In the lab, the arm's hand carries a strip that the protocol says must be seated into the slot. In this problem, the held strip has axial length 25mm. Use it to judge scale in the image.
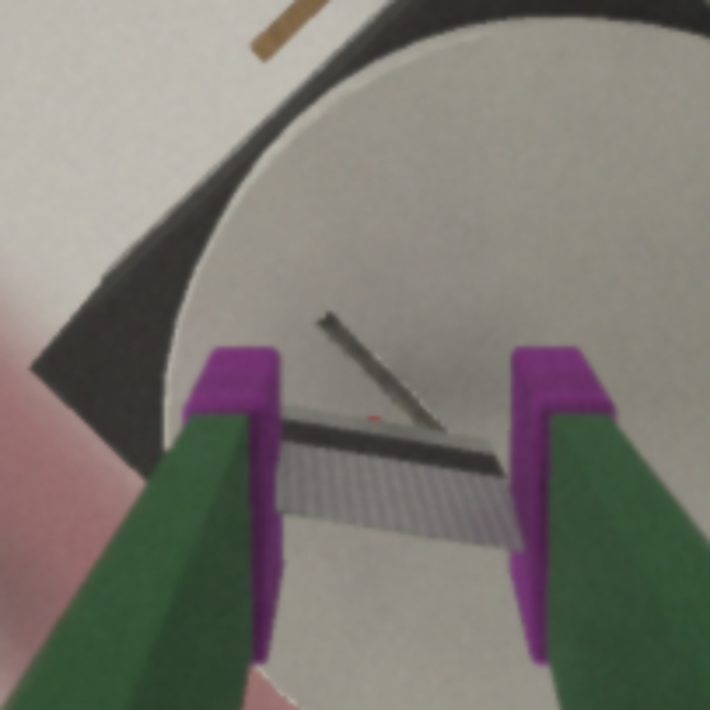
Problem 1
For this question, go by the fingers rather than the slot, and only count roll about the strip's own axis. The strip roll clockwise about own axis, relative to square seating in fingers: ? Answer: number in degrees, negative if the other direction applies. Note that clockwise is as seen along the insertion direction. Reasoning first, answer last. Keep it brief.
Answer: Across its leading end, its midline runs from [279, 406] to [484, 441]
Square in the fingers, that would run from [277, 426] to [487, 420]
So it's rolled about 12° clockwise
Answer: +12

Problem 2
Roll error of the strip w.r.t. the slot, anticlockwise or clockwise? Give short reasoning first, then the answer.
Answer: Across its leading end, its midline runs from [279, 406] to [484, 441]
Matched to the slot, that would run from [310, 351] to [453, 494]
So it's rolled about 35° anticlockwise
Answer: Anticlockwise

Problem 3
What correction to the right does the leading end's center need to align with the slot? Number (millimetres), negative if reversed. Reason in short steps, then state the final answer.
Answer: Leading end at [383, 423], slot at [402, 398]
Gap along the axis ≈ 2.3 mm
Pushed straight in, it lands at [382, 416]
Its miss has a component of 22.8 px to the left
Scale that way ≈ 10.09 px/mm
Offset = 22.8 / 10.09 = 2.3 mm
Answer: +2.3

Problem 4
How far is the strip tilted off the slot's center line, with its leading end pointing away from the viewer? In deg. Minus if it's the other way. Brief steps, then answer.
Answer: If it were straight, the strip would be seen about 18° from end-on
It's seen about 20° from end-on
Its tail end leans 20 - 18 = 2° away from the viewer, so its leading end points toward the viewer
Answer: -2

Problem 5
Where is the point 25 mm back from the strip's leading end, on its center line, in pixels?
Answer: [408, 530]

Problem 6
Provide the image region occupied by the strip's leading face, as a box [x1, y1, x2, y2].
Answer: [278, 403, 485, 443]

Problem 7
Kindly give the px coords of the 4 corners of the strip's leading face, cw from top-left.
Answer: [279, 403], [485, 438], [484, 443], [278, 408]

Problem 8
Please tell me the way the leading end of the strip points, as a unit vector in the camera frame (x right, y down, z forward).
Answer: [-0.07, -0.19, 0.98]

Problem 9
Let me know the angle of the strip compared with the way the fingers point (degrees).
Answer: 5°

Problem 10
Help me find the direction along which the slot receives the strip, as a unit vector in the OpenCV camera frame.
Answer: [-0.02, -0.17, 0.99]

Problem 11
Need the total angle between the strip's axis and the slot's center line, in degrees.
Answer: 3°
